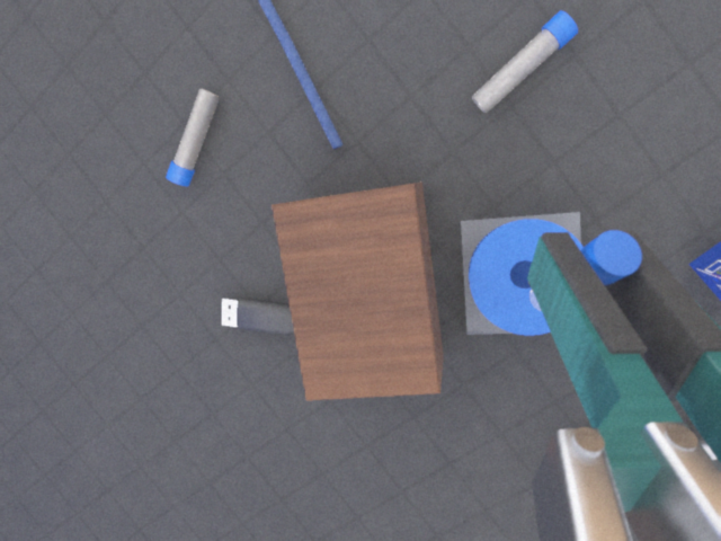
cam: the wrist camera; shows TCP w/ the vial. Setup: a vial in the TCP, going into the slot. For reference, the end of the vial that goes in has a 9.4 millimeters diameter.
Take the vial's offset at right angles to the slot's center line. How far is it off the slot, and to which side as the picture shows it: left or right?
1 mm to the right
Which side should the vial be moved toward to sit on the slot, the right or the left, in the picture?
left
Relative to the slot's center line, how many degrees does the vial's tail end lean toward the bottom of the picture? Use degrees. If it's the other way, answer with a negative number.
-20
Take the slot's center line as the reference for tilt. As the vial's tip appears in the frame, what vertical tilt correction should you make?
Tip tilted up
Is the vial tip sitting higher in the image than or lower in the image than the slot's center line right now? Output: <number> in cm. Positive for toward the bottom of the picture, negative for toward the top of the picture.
0.5
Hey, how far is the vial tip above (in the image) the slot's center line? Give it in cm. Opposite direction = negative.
-0.5
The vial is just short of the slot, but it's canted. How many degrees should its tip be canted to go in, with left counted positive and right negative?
-13°
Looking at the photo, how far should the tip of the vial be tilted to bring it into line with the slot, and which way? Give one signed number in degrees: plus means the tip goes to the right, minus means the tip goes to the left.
13°
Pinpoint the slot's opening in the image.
[524, 274]
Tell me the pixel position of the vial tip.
[542, 298]
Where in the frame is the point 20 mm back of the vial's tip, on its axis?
[570, 281]
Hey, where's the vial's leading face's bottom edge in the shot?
[544, 311]
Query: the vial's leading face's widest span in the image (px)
27
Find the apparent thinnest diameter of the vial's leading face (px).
24
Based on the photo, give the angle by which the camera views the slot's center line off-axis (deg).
8
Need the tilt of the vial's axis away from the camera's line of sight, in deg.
26
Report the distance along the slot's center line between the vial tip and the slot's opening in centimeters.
Unclear from nearly end-on: roughly 3.5 to 5.6 cm. A look from the side would settle it.
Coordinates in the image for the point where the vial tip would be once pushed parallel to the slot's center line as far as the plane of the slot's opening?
[526, 286]
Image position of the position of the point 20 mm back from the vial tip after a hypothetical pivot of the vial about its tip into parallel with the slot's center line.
[554, 306]
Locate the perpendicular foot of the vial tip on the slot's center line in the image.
[540, 283]
